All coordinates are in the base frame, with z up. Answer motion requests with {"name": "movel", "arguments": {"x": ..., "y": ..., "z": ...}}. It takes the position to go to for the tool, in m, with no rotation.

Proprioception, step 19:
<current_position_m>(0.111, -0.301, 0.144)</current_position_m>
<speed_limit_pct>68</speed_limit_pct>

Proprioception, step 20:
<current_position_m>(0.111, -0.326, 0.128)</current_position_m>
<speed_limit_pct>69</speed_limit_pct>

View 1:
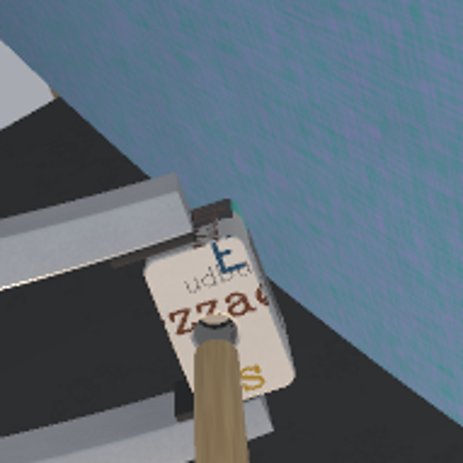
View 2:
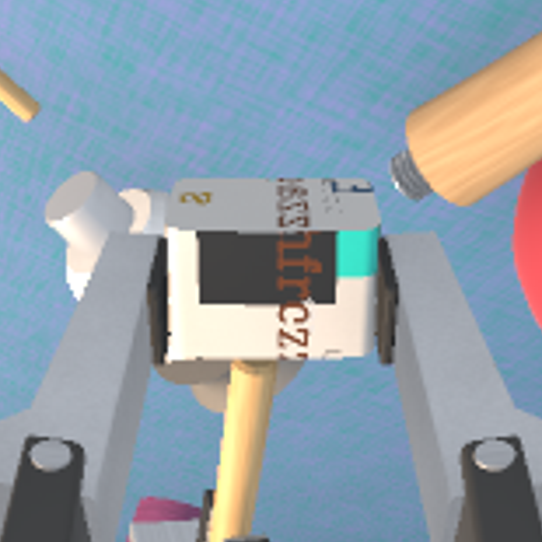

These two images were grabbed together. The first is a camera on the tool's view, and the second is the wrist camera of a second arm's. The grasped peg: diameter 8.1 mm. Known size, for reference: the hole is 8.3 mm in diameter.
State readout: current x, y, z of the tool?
(0.111, -0.326, 0.128)

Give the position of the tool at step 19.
(0.111, -0.301, 0.144)
